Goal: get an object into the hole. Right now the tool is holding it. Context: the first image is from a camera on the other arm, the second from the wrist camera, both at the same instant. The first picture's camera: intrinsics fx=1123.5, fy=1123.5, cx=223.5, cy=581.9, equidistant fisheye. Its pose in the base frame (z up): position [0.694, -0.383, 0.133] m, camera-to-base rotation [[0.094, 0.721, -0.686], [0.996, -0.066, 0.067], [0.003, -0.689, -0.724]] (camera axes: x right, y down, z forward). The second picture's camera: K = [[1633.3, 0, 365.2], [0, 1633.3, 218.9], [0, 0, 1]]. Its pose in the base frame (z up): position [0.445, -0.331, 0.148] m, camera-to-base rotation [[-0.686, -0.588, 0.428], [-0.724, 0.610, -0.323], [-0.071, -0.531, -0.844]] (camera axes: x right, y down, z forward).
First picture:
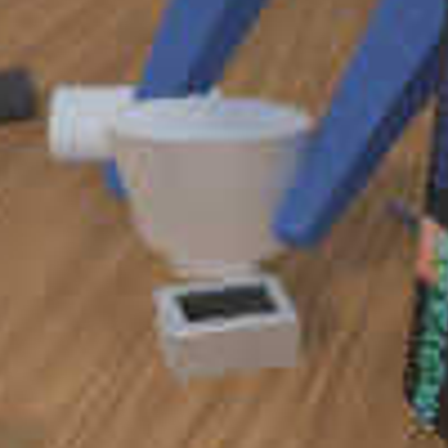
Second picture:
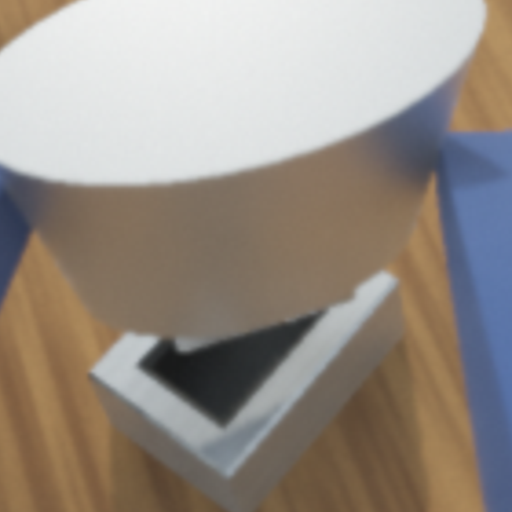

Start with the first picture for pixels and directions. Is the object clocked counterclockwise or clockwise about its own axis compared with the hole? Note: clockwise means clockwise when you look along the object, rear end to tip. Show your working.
Across its tip, its midline runs from [182, 263] to [258, 270]
Matched to the hole, that would run from [181, 274] to [258, 259]
So it's rolled about 32° clockwise
So: clockwise
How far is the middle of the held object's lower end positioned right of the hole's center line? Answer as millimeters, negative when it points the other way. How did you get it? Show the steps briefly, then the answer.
Tip at [220, 267], hole at [226, 302]
Gap along the axis ≈ 7.1 mm
Pushed straight in, it lands at [220, 298]
Its miss has a component of 6.5 px left
Scale that way ≈ 5.2 px/mm
Offset = 6.5 / 5.2 = 1.2 mm
So: -1.2
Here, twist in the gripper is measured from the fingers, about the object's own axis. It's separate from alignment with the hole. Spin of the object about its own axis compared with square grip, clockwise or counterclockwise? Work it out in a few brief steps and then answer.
Across its tip, its midline runs from [182, 263] to [258, 270]
Square in the fingers, that would run from [188, 257] to [252, 276]
So it's rolled about 18° counterclockwise
So: counterclockwise
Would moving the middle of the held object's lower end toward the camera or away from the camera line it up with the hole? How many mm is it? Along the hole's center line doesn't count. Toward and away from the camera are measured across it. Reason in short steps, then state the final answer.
The first picture: tip at [220, 267], hole at [226, 302]
The second picture: tip at [254, 289], hole at [243, 324]
Let g be the gap along the axis, d the offset away from the first picture's camera, and s the offset to the right in the first picture
s ≈ -1.2 mm
In the first picture it looks 6.8 mm out along the axis: 0.85 g + 0.53 d = 6.8
In the second picture it looks 2.7 mm out along the axis: 0.5 g - 0.81 d - 0.33 s = 2.7
Solving: g = 7.1 mm, d = 1.5 mm
So: toward, 1.5 mm
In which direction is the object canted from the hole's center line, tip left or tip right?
right
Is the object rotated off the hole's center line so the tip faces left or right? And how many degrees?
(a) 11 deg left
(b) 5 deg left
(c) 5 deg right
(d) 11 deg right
c
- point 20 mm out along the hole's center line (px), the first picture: [227, 210]
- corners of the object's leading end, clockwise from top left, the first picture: [189, 253], [264, 259], [252, 281], [175, 274]
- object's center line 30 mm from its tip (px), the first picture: [204, 123]
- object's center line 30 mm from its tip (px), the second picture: [232, 65]
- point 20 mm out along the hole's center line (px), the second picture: [210, 207]
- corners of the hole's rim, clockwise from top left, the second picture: [263, 237], [338, 286], [222, 417], [147, 364]
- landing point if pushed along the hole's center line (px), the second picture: [264, 327]
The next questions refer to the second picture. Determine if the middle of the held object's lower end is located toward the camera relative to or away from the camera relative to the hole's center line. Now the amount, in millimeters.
toward, 0.9 mm
